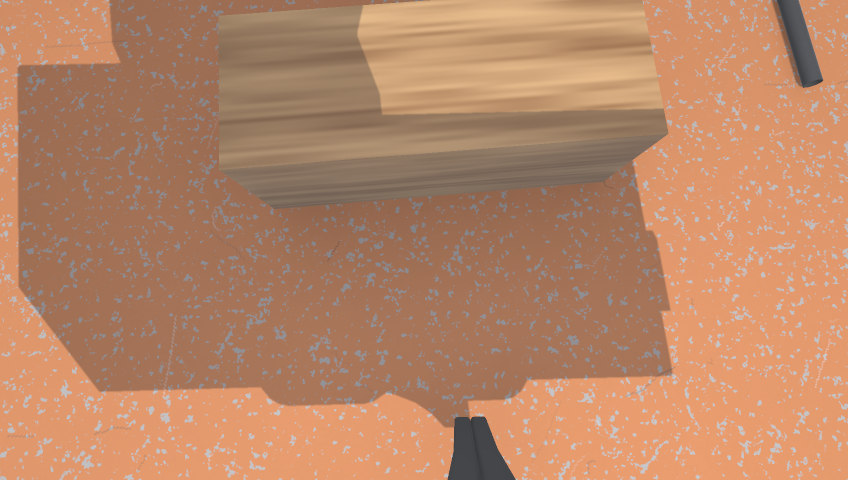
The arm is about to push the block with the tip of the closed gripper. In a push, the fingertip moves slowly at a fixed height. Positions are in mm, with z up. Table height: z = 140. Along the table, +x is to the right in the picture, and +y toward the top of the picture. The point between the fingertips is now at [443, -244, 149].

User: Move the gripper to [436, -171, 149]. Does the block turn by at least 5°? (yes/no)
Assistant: no
